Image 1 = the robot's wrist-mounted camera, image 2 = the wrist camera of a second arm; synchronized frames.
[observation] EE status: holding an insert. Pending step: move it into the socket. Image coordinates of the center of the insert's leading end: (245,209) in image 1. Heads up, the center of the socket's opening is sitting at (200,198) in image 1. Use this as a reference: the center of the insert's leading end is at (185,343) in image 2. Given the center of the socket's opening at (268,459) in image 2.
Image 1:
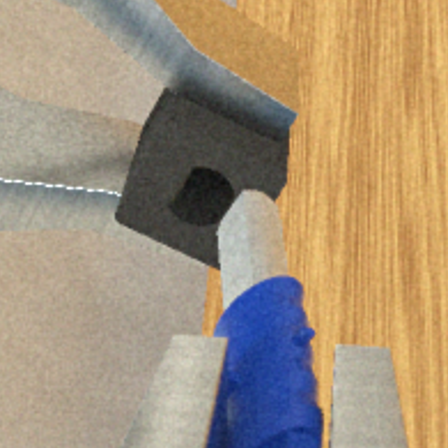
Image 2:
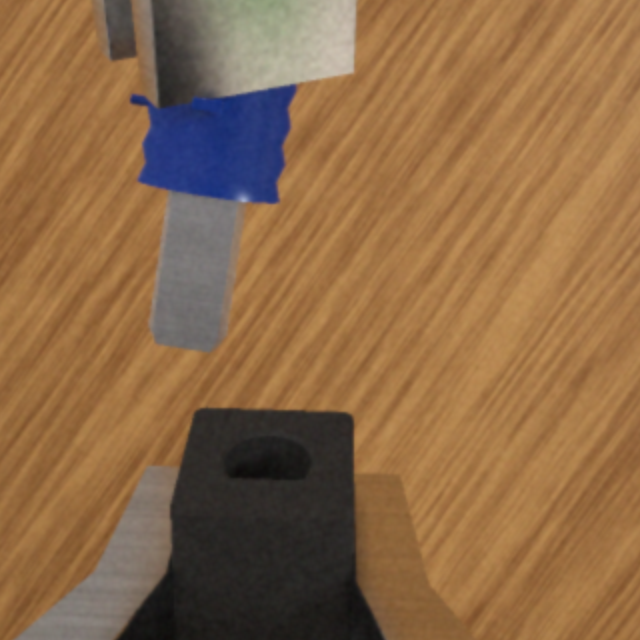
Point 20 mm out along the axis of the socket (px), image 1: (182,288)
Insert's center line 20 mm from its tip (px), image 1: (260,340)
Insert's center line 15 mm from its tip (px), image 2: (205,209)
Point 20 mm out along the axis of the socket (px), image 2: (267,296)
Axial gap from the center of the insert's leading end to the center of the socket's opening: 12.2 mm
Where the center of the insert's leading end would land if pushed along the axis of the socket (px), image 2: (189,438)
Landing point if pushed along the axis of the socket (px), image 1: (252,159)
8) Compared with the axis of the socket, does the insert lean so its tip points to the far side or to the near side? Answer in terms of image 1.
Near side
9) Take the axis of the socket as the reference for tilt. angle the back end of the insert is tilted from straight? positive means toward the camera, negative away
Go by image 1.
-12.2°
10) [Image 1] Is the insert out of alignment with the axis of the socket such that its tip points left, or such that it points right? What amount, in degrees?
10.5° left
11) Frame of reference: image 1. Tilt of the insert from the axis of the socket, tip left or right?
Left
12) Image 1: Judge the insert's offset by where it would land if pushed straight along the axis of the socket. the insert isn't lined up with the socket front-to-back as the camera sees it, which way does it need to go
back, away from the camera
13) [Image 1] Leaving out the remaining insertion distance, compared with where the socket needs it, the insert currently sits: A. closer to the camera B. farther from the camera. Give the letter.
A
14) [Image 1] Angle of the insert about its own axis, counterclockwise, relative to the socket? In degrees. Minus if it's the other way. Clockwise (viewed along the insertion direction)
-0.3
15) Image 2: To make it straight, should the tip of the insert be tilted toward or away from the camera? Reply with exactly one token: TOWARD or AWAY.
AWAY
